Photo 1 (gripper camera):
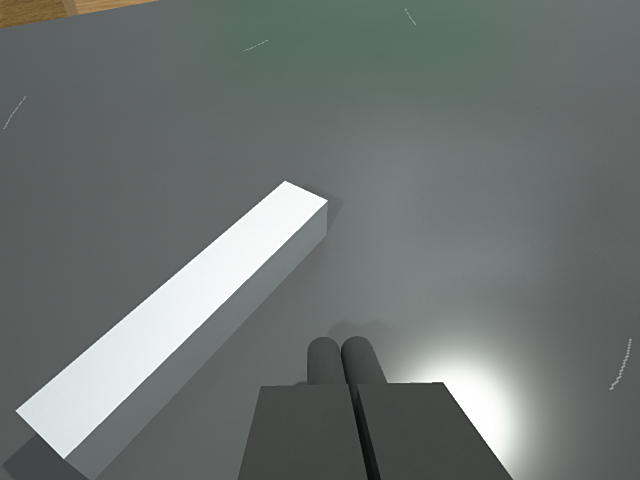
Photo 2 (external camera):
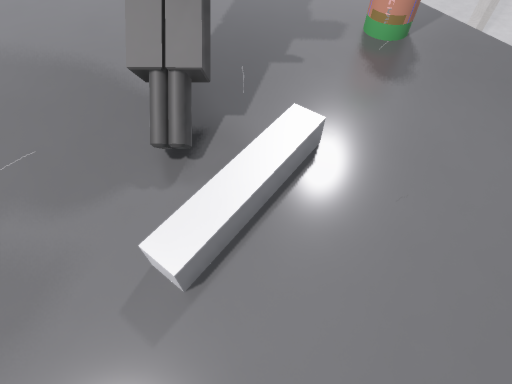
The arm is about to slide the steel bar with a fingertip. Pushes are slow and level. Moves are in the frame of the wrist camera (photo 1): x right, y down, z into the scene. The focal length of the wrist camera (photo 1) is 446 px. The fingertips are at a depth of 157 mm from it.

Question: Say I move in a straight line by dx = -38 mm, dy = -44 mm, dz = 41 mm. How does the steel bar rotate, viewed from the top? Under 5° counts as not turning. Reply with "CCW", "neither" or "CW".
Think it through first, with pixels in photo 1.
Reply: The push goes from (340, 367) to (250, 242).
In photo 1, it goes mostly up.
The center of mass is at (207, 302).
The push's line passes right of the center of mass.
Pushing up, right of the center of mass, turns it counterclockwise.
Answer: CCW

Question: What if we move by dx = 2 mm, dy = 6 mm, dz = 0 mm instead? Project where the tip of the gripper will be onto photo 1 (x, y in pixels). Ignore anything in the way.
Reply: (345, 383)
